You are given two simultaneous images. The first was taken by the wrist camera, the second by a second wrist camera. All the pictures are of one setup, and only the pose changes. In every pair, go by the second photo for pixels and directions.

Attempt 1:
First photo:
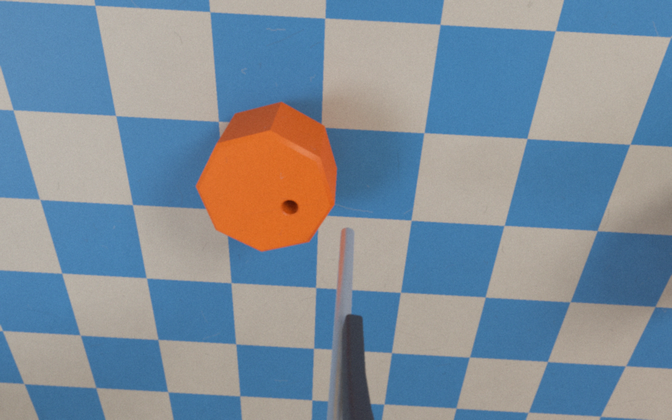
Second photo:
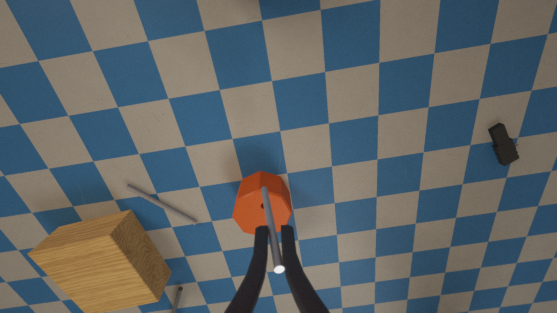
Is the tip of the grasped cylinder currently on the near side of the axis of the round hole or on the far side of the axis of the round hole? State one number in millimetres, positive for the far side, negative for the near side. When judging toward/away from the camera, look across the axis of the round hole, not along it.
-18.5
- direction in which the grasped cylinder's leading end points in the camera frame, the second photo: [-0.16, -0.42, 0.90]
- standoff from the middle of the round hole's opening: 7.4 mm

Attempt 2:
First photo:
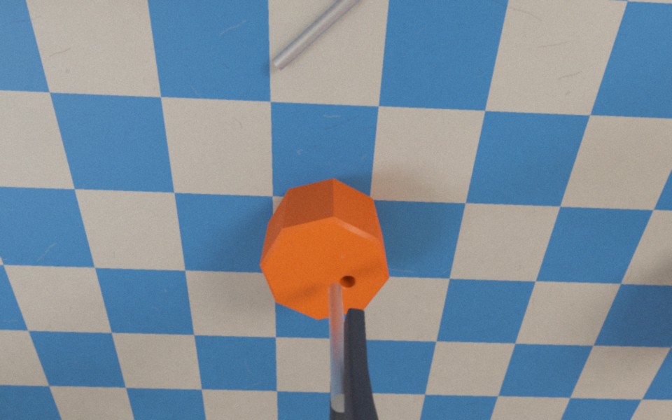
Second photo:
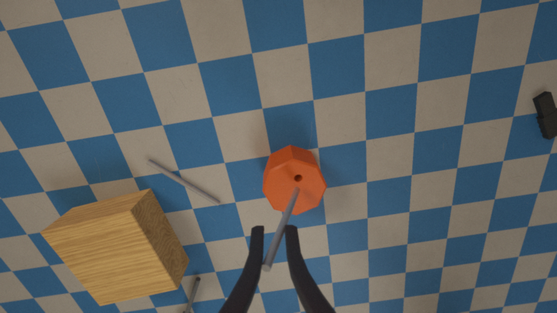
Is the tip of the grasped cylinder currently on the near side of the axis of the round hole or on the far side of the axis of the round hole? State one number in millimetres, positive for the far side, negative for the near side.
+4.4
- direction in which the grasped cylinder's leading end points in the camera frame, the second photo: [0.28, -0.41, 0.87]
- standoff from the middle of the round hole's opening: 5.8 mm

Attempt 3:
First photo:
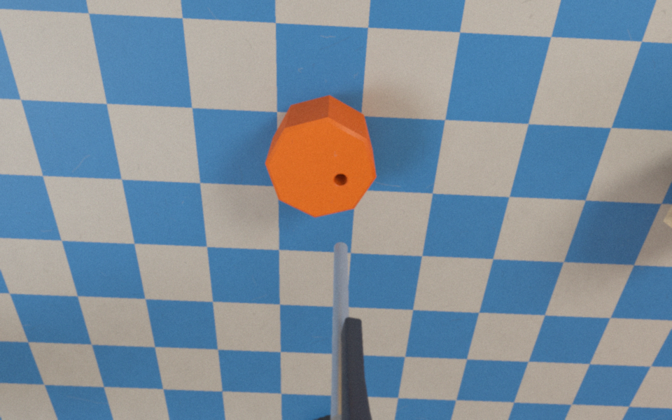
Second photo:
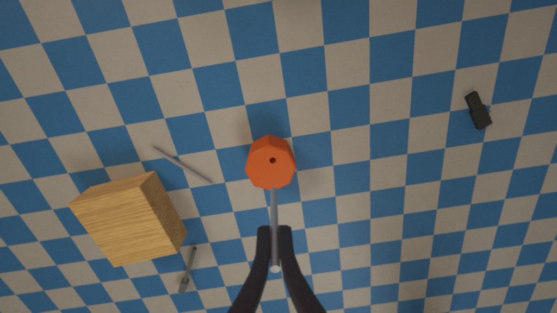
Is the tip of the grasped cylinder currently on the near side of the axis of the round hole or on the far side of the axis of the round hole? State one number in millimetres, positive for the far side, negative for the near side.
0.0
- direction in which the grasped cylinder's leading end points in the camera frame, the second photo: [-0.03, -0.40, 0.92]
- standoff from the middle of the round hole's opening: 45.3 mm

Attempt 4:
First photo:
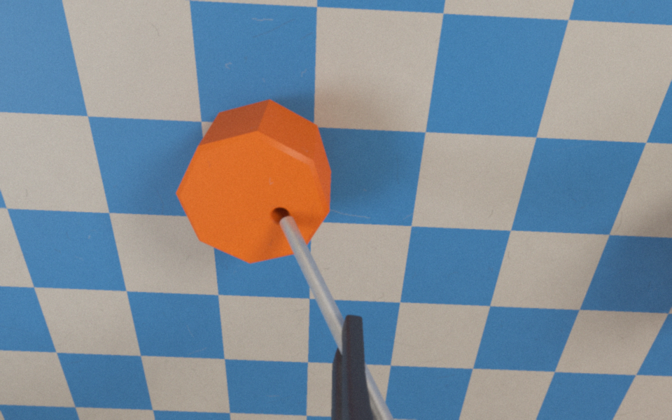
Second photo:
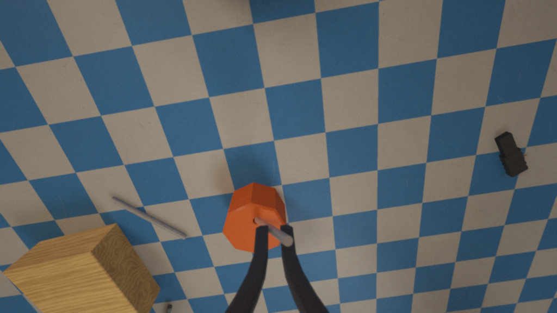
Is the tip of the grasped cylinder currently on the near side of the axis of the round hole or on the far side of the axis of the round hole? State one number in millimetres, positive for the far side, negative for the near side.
-2.0
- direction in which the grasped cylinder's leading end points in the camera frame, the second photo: [-0.28, 0.12, 0.95]
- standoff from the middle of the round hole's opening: 1.3 mm

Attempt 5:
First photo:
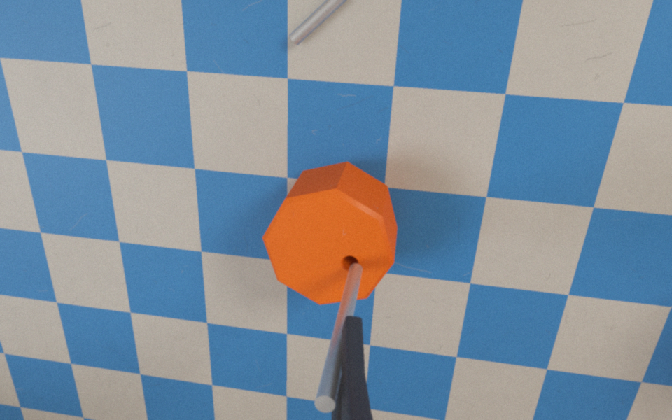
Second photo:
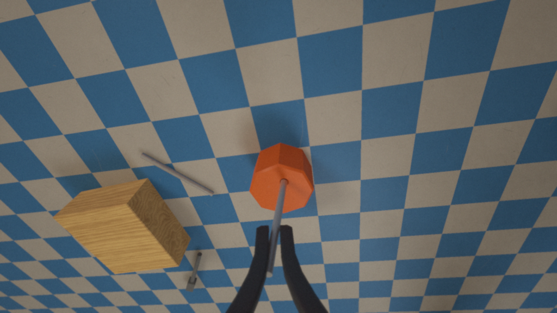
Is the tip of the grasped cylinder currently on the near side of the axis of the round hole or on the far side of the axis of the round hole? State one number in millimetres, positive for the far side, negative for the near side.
-2.2
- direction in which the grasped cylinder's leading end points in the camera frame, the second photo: [0.13, -0.55, 0.83]
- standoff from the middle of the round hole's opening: 2.5 mm

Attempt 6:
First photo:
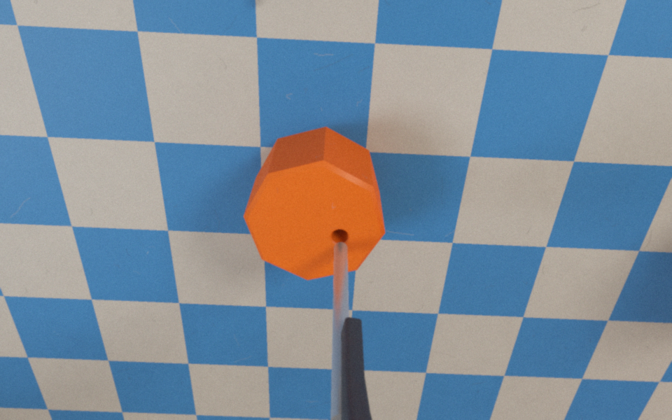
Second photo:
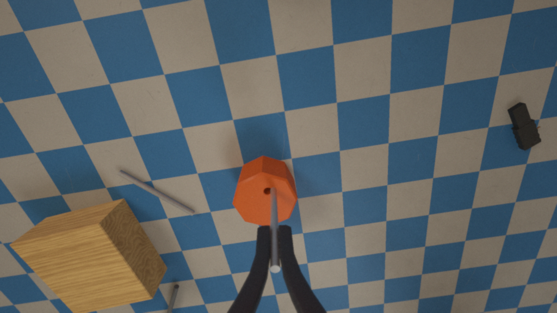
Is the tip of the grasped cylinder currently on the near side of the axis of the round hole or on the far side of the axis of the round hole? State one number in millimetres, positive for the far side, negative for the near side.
-1.1
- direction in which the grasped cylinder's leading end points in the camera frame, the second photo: [-0.03, -0.40, 0.92]
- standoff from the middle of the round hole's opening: 0.2 mm
